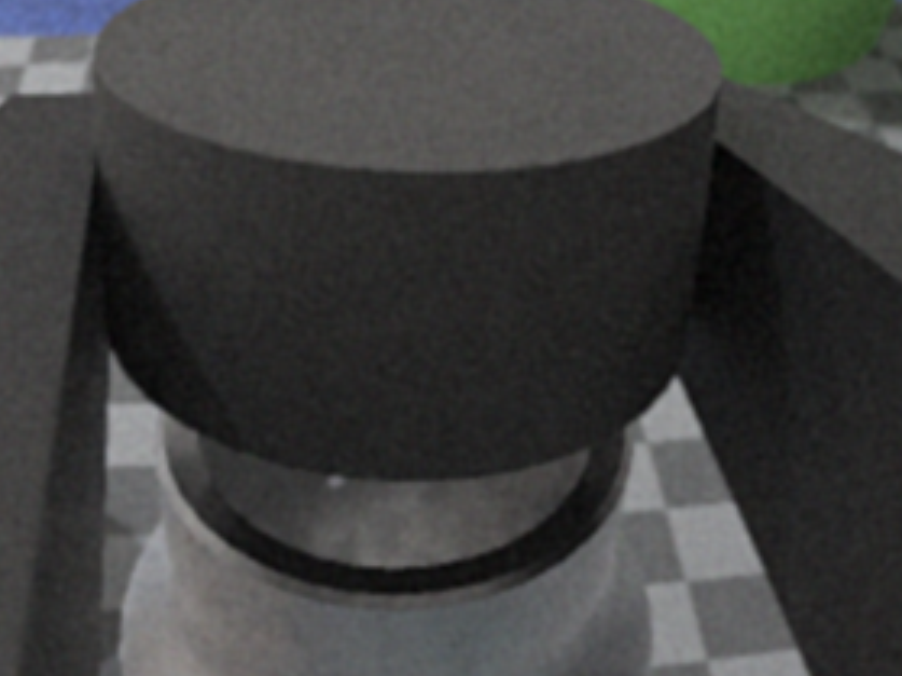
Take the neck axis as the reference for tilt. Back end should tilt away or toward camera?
toward
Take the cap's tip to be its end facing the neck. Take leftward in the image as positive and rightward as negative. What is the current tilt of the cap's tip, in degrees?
2°
